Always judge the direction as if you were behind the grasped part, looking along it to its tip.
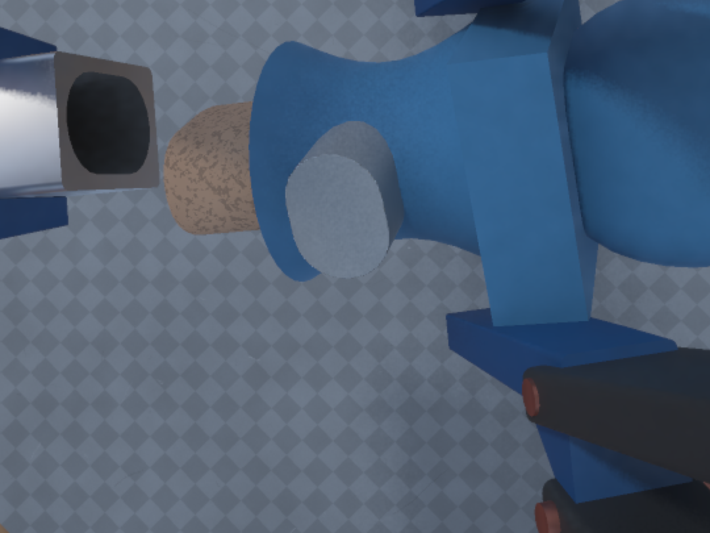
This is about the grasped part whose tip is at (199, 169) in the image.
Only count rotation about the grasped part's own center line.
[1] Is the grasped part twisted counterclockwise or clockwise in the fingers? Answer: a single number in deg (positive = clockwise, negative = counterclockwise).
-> -20
